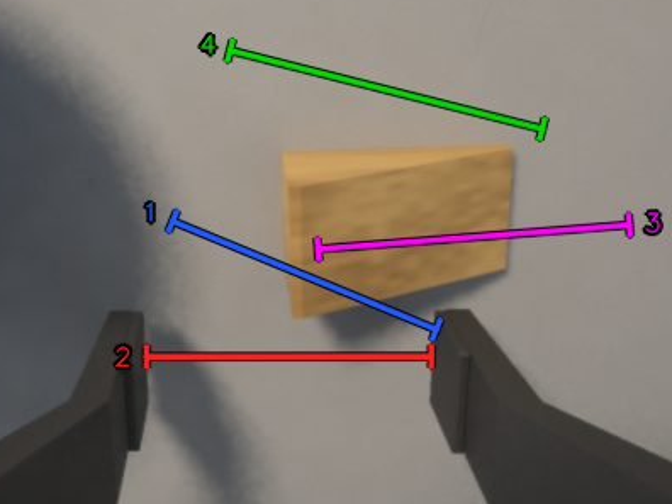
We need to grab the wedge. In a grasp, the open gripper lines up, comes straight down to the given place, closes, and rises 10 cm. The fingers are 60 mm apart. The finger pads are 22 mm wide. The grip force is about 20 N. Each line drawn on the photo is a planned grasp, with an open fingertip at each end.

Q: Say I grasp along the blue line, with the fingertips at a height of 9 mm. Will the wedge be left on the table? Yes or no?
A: Yes
